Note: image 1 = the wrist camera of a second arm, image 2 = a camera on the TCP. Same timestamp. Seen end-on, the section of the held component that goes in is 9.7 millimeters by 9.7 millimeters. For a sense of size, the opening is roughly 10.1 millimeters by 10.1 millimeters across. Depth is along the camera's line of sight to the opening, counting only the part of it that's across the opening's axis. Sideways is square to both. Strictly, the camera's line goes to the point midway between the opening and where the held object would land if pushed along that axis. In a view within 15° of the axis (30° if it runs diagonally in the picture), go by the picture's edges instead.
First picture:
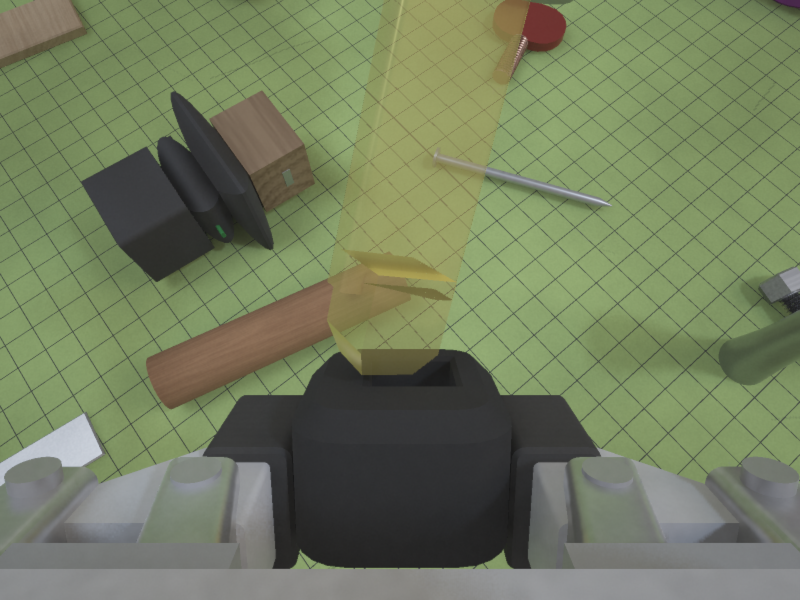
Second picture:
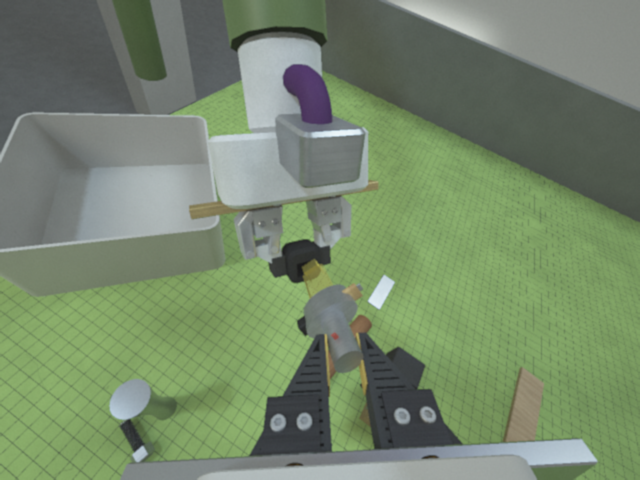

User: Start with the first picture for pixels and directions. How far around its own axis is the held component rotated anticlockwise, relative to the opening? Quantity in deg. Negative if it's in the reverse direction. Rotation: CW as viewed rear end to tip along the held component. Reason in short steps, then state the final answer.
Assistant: Across its tip, its midline runs from (350, 362) to (399, 362)
Matched to the opening, that would run from (347, 356) to (402, 368)
So it's rolled about 29° anticlockwise
=> 29
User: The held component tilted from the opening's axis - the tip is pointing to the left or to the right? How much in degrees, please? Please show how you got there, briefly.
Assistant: Tip at (375, 362)
30 mm back along its center line: (436, 97)
If it were straight, that would be at (372, 92)
The difference has a component of 63.6 px to the right
At about 9.54 px/mm, that's 63.6 / 9.54 = 6.7 mm
Its rear end leans asin(6.7 / 30) = 13° that way, so its tip points to the left
=> Left, 13°
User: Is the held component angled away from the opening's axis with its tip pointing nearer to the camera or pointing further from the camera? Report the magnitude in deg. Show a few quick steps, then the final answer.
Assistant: If it were straight, the held component would be seen about 72° from end-on
It's seen about 68° from end-on
Its rear end leans 72 - 68 = 4° nearer to the camera, so its tip points further from the camera
=> Further, 4°
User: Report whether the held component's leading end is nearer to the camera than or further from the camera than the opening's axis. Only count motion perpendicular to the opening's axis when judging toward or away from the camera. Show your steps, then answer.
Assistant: The first picture: tip at (375, 362), opening at (411, 369)
The second picture: tip at (311, 266), opening at (304, 269)
Let g be the gap along the axis, d the offset away from the first picture's camera, and s the offset to the right in the first picture
s ≈ -4.3 mm
In the first picture it looks 0.9 mm out along the axis: 0.95 g + 0.32 d + 0.01 s = 0.9
In the second picture it looks 1.2 mm out along the axis: 0.58 g + 0.71 d - 0.39 s = 1.2
Solving: g = 1.7 mm, d = -2.0 mm
=> Nearer
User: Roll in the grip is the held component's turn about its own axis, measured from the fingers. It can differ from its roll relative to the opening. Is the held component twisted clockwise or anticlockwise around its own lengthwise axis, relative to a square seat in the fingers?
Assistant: Anticlockwise
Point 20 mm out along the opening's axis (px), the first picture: (412, 202)
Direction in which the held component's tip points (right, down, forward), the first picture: [-0.22, 0.94, 0.25]
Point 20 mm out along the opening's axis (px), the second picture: (316, 284)
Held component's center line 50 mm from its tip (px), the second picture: (328, 309)
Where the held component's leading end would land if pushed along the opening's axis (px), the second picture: (310, 265)
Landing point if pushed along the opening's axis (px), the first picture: (375, 376)
